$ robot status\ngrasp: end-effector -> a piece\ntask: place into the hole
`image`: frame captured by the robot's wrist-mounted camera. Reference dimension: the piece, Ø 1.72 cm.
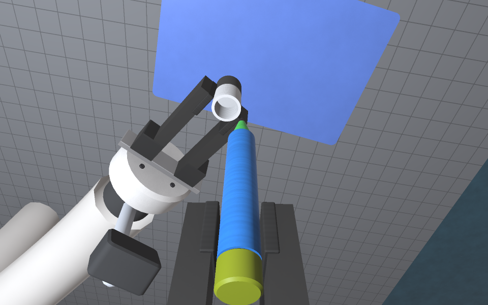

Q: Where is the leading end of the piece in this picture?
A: [241, 118]
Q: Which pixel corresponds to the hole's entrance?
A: [226, 108]
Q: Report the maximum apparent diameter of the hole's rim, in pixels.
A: 24 px
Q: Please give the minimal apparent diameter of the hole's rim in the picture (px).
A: 22 px
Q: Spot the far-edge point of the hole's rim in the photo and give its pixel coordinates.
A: [225, 118]
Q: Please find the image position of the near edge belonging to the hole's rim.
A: [226, 97]
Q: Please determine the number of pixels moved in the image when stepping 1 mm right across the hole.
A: 1.3
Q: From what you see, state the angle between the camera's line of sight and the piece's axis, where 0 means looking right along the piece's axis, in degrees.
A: 27°
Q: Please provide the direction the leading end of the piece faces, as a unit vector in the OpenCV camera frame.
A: [0.00, -0.56, 0.83]
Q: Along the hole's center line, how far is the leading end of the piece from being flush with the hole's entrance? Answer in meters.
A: 0.0211 m
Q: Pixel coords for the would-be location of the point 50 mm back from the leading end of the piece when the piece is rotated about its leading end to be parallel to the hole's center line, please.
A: [241, 159]
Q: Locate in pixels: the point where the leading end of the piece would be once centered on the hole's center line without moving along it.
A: [224, 121]
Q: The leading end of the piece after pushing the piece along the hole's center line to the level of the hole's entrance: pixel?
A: [242, 106]
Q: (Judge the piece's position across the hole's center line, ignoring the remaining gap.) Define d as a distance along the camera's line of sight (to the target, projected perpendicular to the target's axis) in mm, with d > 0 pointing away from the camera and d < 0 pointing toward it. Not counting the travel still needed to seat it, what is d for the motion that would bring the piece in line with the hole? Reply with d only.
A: 3.0
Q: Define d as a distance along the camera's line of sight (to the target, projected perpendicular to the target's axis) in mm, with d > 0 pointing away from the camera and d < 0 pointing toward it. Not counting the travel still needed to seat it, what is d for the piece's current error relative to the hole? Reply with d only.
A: -3.0
